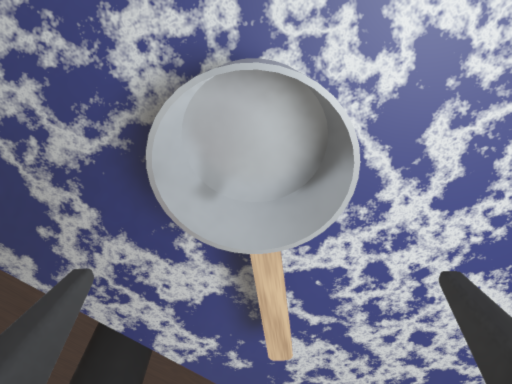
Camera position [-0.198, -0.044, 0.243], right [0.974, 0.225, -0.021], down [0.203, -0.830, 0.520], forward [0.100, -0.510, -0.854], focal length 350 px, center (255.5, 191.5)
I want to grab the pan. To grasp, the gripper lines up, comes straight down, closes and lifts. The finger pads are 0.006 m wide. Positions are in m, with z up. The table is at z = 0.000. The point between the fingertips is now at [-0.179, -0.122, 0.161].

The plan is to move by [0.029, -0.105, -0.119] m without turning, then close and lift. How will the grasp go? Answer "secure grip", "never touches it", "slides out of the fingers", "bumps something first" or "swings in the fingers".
swings in the fingers

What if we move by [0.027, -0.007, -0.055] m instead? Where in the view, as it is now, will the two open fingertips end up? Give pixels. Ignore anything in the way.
[199, 211] and [434, 211]

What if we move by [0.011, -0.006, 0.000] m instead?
[127, 292] and [462, 295]

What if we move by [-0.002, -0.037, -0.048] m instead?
[130, 255] and [355, 256]

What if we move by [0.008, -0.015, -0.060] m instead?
[160, 210] and [385, 210]

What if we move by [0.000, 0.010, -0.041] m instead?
[134, 184] and [408, 184]

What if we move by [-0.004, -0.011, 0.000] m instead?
[81, 294] and [411, 296]
